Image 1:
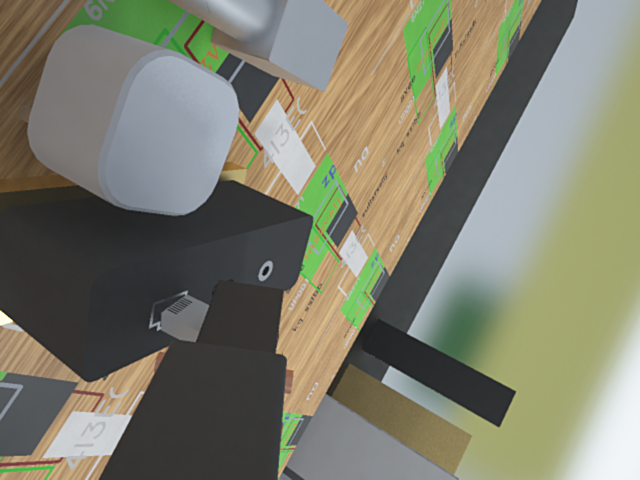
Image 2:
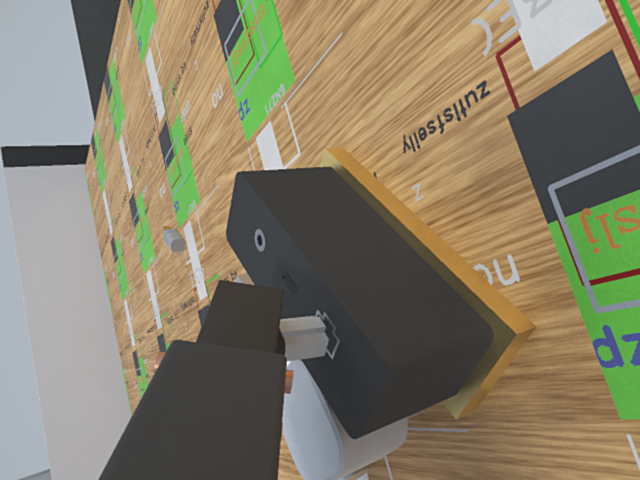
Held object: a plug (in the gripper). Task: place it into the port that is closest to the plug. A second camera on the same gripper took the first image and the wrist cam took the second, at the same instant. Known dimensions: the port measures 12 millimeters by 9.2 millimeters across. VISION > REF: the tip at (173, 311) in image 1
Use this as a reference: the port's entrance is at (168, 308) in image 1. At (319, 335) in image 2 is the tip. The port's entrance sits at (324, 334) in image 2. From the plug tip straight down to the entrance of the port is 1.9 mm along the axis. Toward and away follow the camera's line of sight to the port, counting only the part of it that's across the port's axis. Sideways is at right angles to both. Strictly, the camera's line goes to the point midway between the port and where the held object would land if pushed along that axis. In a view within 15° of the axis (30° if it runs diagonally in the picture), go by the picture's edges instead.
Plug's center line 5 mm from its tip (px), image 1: (186, 318)
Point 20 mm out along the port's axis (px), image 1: (216, 339)
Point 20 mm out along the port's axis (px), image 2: (269, 349)
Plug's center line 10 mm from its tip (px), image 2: (290, 339)
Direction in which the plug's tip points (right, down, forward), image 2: [0.90, -0.03, 0.44]
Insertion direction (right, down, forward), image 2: [0.83, -0.13, 0.54]
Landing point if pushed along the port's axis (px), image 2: (324, 333)
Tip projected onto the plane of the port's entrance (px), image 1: (169, 308)

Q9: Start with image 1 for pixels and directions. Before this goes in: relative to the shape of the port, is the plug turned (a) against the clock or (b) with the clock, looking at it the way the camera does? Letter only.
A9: a

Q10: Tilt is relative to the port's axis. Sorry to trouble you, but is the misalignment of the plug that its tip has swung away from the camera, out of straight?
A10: No

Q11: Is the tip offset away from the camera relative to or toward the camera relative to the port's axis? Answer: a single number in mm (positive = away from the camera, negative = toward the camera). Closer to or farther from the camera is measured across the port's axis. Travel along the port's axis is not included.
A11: 0.1

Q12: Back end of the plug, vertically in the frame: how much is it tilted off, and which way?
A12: 6°, up

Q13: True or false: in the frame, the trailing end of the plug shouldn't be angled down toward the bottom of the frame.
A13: False

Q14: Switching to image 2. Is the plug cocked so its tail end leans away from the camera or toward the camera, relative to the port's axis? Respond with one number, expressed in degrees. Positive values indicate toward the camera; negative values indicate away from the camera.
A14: -5

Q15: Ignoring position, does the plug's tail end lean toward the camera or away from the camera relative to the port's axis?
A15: Away
